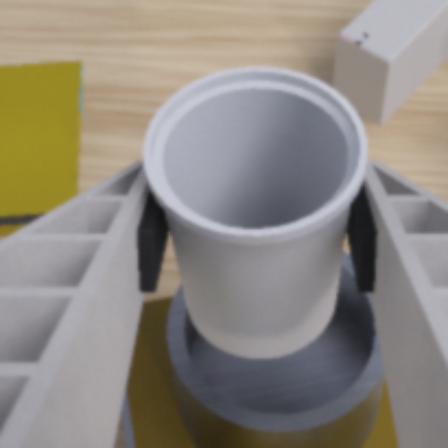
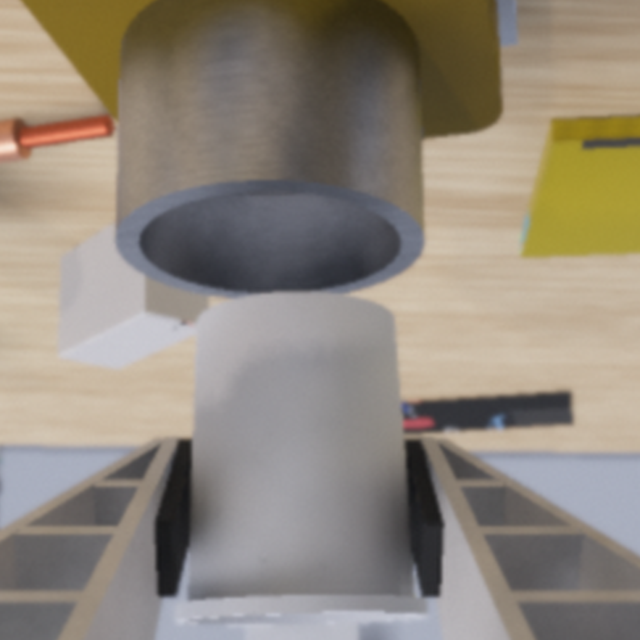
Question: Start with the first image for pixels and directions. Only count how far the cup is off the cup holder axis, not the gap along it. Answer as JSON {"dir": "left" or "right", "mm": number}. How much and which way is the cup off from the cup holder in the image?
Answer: {"dir": "left", "mm": 3.3}
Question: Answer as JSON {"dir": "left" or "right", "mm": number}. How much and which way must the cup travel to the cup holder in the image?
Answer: {"dir": "right", "mm": 3.3}
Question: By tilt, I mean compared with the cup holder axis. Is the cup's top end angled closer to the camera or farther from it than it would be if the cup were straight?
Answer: It's angled farther from the camera.
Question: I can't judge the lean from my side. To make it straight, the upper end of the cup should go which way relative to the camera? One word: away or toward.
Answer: toward
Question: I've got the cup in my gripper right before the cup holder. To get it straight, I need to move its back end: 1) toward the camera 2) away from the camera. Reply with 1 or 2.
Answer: 1
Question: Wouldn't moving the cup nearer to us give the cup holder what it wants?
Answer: Yes
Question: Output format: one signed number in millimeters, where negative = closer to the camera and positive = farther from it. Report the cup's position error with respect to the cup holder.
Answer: 0.8
